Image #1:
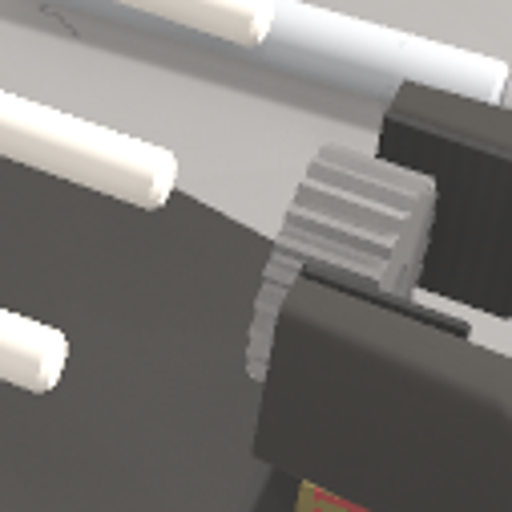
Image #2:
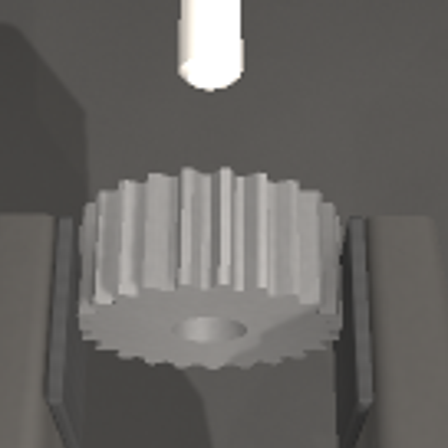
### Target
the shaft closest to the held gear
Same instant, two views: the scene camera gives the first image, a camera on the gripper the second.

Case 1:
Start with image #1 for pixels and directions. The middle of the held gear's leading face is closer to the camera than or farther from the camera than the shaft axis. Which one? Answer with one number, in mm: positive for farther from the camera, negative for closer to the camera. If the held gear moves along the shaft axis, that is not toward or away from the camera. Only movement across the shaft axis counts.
2.5
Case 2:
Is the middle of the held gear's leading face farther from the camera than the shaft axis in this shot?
yes
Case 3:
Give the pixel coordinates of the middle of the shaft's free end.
(168, 183)
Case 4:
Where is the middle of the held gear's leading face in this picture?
(291, 259)
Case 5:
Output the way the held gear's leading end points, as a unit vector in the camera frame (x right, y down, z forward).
[-0.87, -0.28, 0.40]
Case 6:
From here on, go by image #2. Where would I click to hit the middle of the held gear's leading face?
(211, 221)
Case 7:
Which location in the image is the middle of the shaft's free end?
(210, 78)
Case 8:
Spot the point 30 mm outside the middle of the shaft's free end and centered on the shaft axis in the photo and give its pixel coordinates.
(207, 424)
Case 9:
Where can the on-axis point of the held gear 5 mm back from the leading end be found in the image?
(210, 277)
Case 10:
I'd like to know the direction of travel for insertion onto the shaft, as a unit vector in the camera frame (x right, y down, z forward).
[0.00, -0.86, 0.50]
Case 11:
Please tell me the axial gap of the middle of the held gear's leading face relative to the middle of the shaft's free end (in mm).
12.0 mm
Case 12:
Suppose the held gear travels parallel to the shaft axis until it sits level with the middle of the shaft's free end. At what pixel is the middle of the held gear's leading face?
(212, 97)
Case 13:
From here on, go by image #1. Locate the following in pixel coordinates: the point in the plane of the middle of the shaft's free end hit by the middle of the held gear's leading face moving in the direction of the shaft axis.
(164, 213)
